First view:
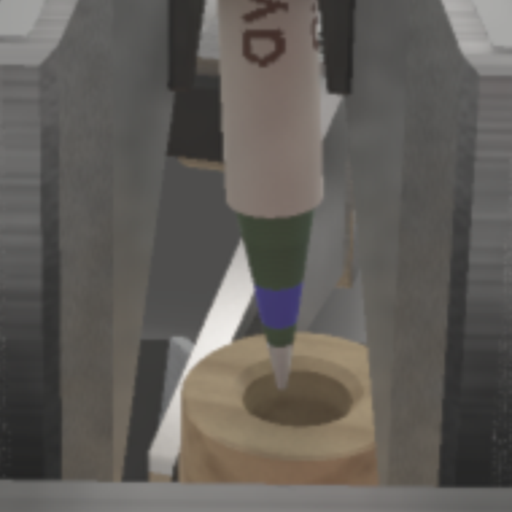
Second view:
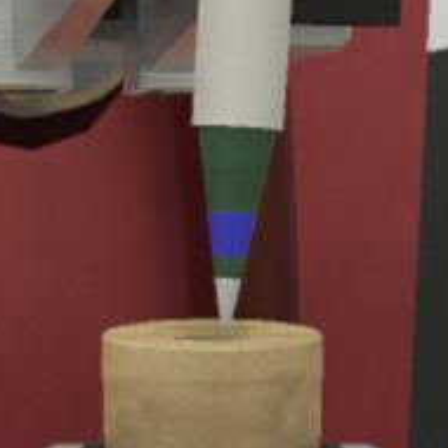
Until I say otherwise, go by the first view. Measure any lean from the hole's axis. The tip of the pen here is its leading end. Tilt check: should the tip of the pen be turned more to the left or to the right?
left
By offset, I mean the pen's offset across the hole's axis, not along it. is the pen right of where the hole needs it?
no
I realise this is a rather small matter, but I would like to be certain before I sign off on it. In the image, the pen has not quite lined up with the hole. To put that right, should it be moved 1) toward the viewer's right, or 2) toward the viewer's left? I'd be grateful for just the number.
1
